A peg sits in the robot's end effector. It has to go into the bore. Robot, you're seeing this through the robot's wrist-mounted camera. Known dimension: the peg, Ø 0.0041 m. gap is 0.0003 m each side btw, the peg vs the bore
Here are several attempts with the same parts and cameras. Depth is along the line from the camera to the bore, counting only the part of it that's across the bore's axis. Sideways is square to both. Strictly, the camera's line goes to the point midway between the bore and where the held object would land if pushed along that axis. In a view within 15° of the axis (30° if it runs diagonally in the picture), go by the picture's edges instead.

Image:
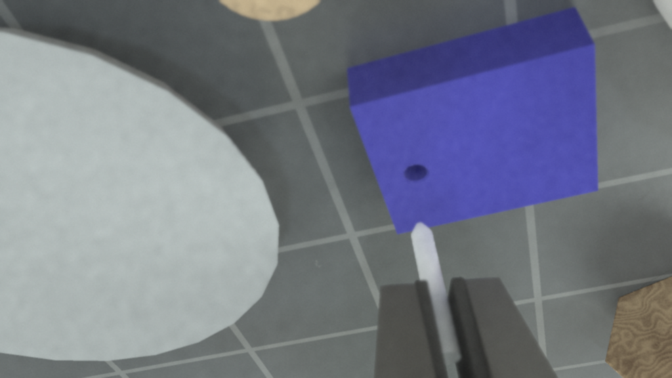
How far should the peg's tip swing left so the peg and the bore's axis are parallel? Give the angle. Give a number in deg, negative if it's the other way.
-3

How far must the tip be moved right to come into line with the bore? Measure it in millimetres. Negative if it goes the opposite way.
0.8
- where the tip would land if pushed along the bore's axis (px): [413, 188]

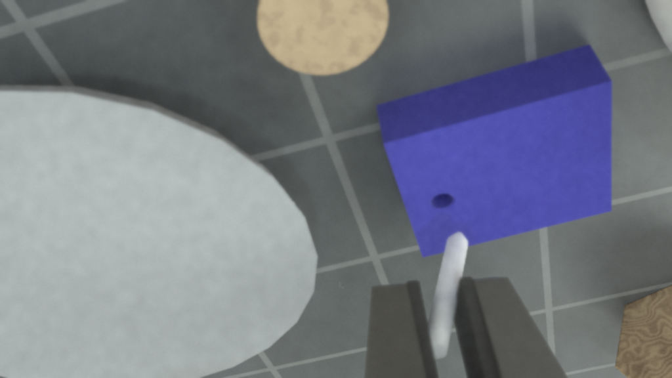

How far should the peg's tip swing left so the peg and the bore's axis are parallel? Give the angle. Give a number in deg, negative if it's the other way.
17

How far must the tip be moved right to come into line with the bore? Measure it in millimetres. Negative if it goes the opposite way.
-1.6
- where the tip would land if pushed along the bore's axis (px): [447, 191]

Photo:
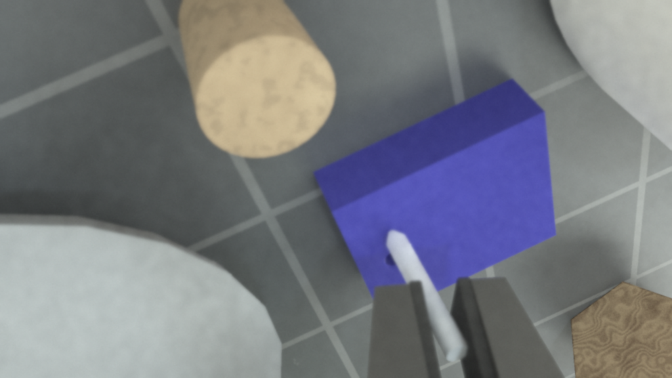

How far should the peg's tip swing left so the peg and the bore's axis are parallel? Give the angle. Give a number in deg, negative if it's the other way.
0
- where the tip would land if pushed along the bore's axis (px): [391, 232]

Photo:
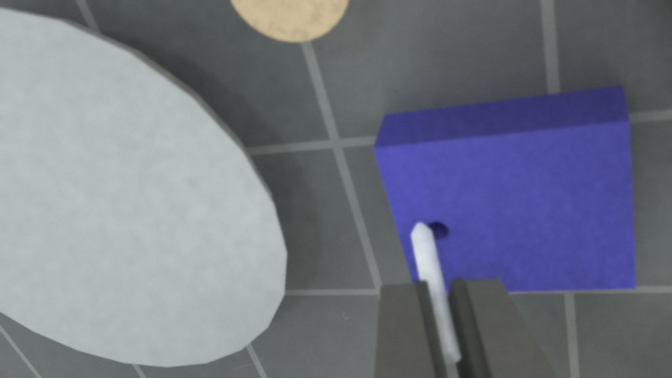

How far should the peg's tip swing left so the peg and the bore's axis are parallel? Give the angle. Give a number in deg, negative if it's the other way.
-18

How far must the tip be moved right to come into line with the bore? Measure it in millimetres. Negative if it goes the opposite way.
3.5
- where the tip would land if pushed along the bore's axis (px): [419, 223]

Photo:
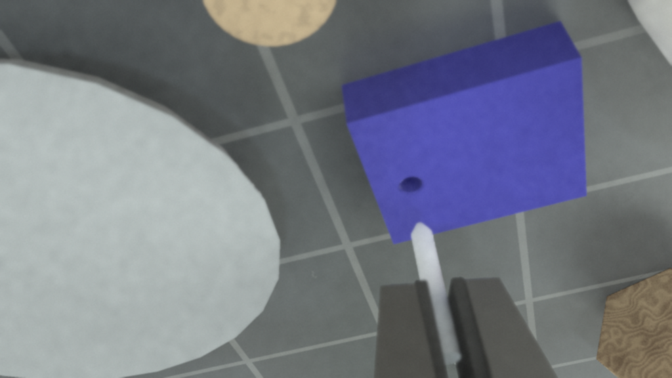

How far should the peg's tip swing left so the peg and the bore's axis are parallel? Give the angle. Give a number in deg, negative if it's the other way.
0

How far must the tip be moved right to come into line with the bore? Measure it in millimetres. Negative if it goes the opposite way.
0.0
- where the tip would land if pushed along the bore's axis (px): [411, 185]

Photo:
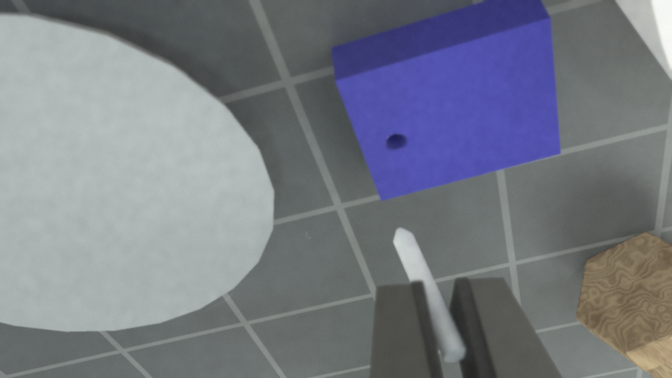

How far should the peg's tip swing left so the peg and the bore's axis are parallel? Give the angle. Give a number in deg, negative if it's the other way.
-10

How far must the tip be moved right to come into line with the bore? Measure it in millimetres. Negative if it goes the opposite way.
2.9
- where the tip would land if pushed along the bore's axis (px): [383, 144]

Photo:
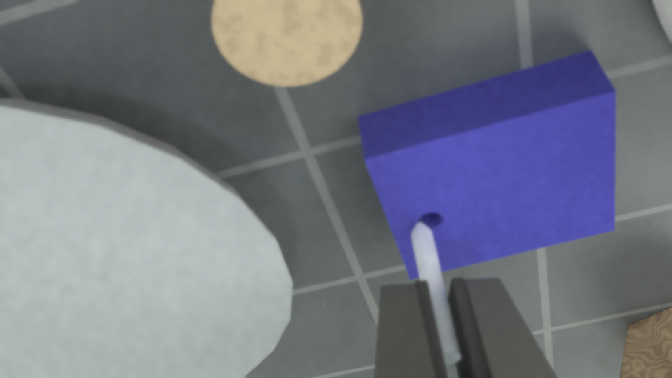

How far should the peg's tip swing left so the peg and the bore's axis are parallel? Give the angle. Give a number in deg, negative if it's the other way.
0

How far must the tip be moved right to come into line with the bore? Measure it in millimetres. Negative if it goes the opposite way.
2.2
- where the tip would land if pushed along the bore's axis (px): [419, 223]

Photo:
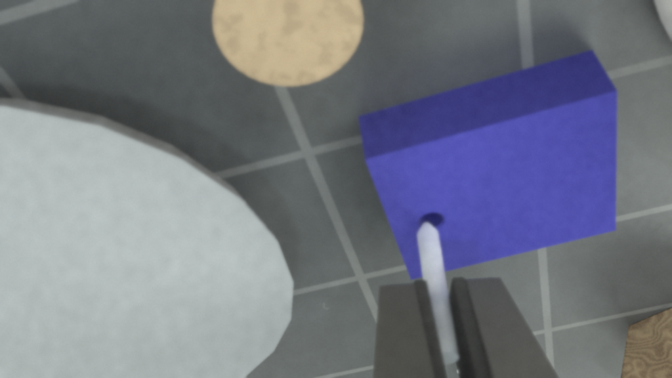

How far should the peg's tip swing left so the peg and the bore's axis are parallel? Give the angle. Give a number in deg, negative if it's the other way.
3

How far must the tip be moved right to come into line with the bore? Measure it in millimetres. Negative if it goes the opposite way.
1.1
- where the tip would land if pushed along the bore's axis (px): [426, 223]
